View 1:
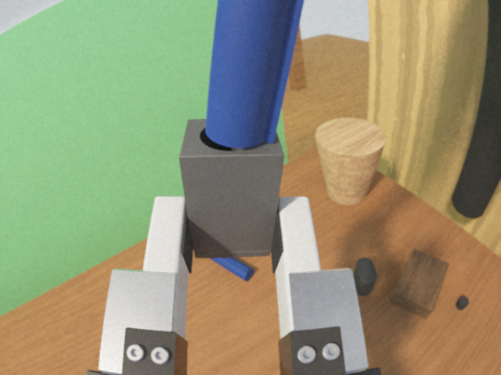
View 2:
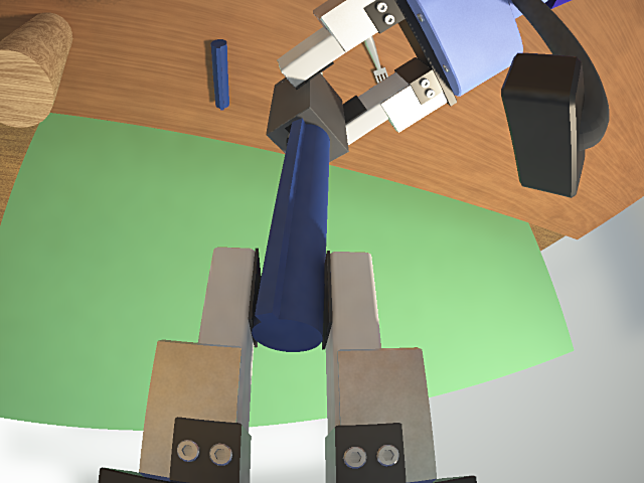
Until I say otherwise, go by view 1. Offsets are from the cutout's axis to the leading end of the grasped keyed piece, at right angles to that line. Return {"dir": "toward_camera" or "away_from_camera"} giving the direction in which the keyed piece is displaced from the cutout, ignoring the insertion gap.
{"dir": "toward_camera"}
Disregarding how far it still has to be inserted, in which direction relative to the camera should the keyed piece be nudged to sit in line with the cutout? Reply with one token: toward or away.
away
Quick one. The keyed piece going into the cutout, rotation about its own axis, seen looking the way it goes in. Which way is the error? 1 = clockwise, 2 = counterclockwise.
1
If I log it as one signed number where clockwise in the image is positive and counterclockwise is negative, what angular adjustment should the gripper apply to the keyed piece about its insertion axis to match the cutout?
-13°
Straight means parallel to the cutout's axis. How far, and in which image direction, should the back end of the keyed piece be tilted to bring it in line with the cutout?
6° to the left
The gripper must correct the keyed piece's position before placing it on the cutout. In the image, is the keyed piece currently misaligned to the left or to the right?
To the right
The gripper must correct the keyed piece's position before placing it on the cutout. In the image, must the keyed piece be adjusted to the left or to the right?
To the left
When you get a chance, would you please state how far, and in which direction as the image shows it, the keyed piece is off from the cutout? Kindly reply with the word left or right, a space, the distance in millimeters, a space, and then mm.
right 2 mm
